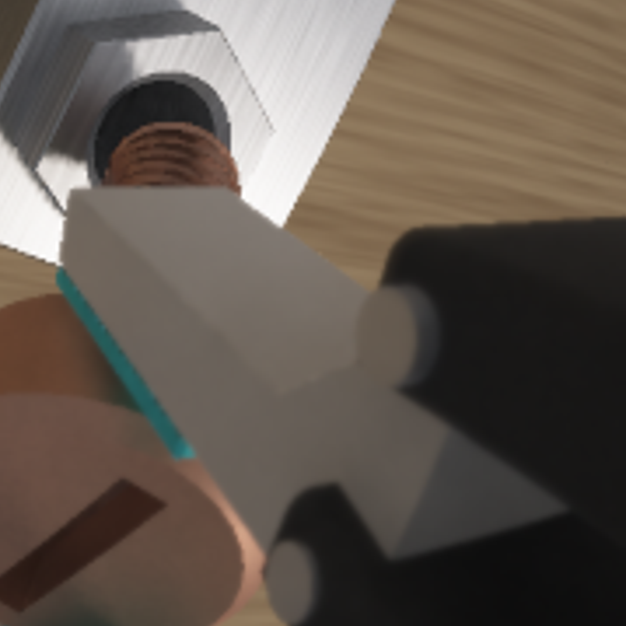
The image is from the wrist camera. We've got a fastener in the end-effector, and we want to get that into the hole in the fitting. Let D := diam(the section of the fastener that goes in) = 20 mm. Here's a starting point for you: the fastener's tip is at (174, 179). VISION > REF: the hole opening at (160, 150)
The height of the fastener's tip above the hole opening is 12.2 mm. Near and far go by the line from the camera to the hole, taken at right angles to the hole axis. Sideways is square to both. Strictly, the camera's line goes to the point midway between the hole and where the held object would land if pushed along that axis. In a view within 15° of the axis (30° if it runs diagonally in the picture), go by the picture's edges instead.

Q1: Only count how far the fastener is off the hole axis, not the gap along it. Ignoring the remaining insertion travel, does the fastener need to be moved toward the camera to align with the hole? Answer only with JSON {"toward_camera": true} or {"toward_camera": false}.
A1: {"toward_camera": false}
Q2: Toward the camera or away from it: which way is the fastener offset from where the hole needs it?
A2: Toward
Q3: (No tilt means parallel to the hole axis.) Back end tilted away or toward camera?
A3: toward
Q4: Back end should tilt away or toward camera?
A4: away
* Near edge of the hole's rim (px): (116, 109)
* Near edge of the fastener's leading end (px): (135, 133)
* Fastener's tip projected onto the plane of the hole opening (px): (142, 149)
